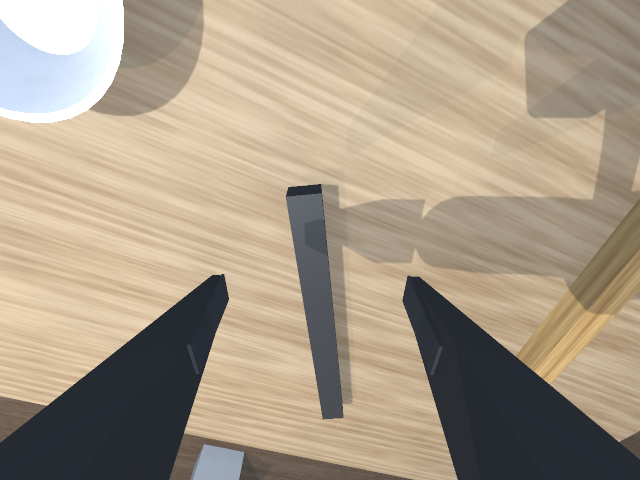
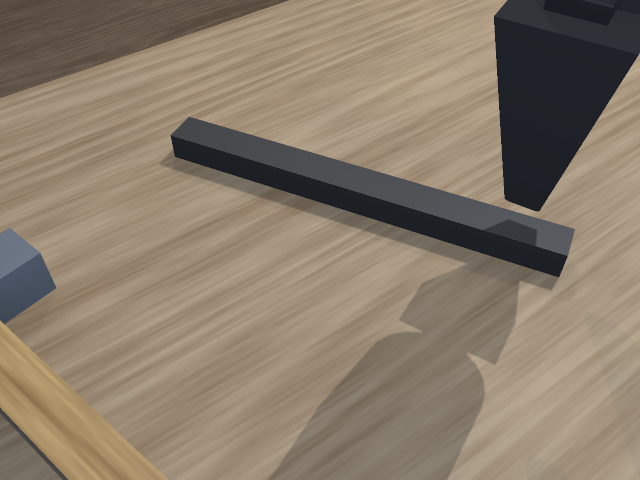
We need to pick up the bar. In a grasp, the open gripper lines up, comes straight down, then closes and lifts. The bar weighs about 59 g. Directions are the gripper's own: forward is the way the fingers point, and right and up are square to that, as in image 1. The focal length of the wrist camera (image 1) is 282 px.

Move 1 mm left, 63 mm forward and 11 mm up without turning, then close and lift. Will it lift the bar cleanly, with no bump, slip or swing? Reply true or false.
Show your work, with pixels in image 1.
Open fingertips: [252, 203] and [377, 205]
Their height above the table: 5 mm
Way in: clear.
The fingers overlap it by 10 mm from their tips.
Width at the pads: 19 mm
Once gripped, the pads press on it head-on.
Weight: about 59 g
Center of mass: [322, 328], 100 mm horizontally from the middle of where it's gripped
The pads can hold that.
Answer: true

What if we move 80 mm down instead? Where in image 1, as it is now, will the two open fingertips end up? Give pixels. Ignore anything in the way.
[248, 400] and [380, 401]

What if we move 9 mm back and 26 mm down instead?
[230, 348] and [400, 349]
